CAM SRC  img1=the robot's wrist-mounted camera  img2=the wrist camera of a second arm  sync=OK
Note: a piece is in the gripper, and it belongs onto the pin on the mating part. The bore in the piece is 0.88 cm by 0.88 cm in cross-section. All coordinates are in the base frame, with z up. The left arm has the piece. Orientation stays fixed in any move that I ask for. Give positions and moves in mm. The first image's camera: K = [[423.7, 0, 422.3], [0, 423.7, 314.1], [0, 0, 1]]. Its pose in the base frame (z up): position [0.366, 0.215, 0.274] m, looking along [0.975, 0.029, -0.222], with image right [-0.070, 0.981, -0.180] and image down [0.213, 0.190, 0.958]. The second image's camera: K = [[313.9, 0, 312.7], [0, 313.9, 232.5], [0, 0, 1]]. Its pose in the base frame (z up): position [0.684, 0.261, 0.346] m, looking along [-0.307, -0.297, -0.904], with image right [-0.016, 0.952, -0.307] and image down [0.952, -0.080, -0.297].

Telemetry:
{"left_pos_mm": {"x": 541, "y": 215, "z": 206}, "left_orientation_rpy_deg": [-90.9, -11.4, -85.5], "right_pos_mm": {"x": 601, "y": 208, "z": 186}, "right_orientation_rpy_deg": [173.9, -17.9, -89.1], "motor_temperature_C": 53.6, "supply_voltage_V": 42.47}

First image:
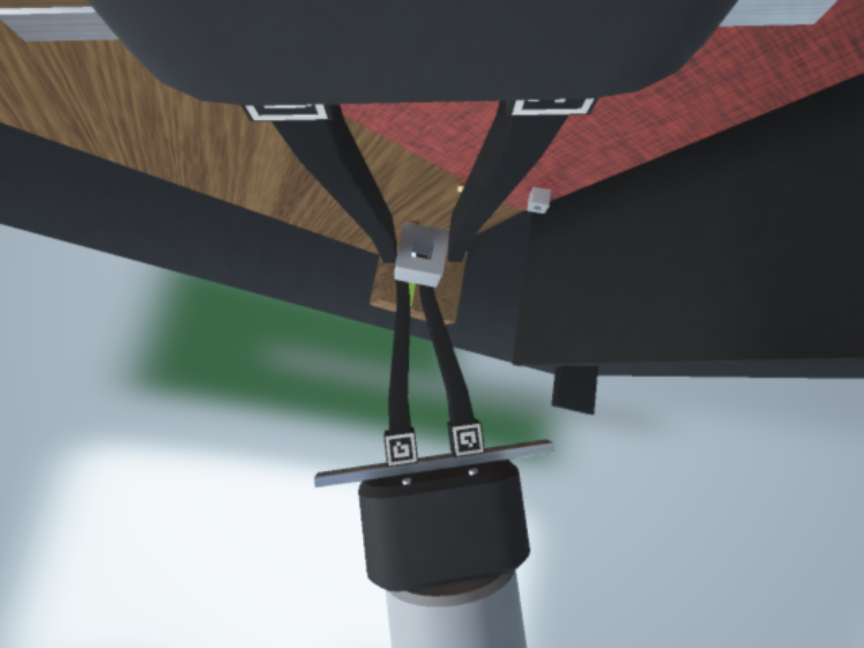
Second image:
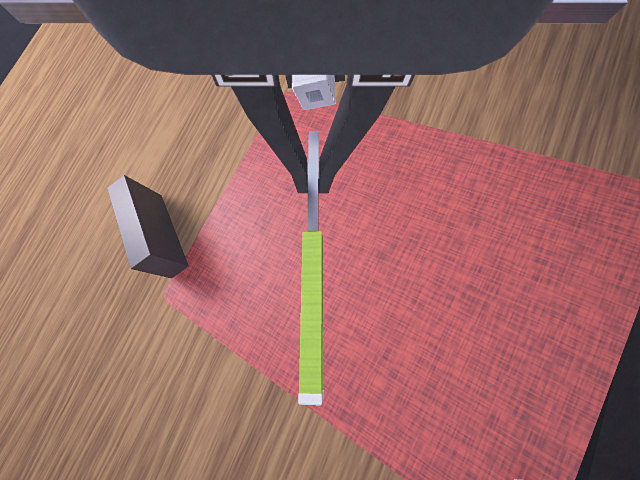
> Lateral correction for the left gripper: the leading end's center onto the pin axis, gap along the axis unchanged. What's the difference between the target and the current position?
{"x": 0, "y": -7, "z": -21}

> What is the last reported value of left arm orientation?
[-90.9, -11.4, -85.5]

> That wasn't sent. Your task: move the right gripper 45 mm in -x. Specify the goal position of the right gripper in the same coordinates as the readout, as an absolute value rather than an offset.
{"x": 556, "y": 208, "z": 186}
